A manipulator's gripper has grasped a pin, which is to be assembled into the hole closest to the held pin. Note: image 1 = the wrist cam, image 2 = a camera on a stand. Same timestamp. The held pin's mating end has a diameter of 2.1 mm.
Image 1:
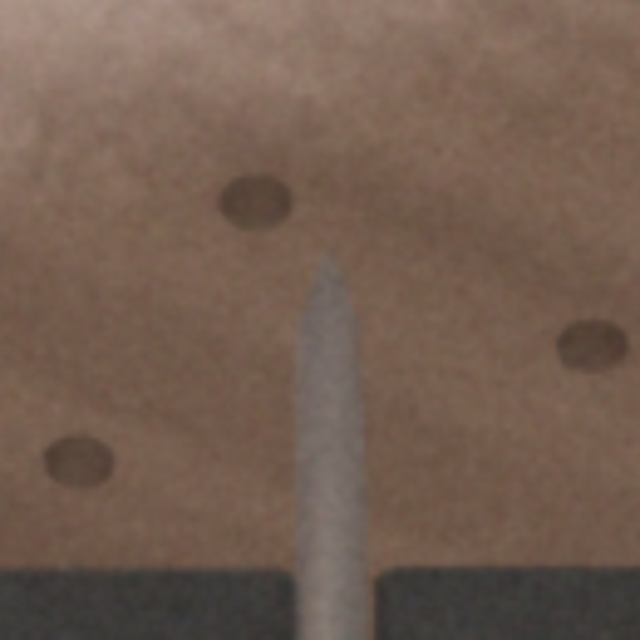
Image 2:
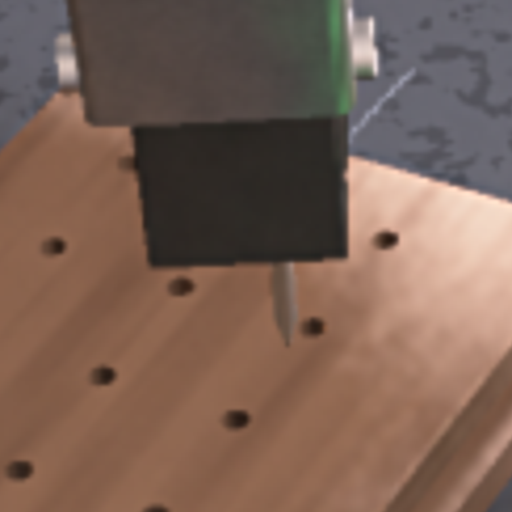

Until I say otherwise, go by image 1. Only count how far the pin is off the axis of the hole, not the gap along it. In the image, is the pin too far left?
No

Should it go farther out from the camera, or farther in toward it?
Farther in toward the camera, 2.0 mm.
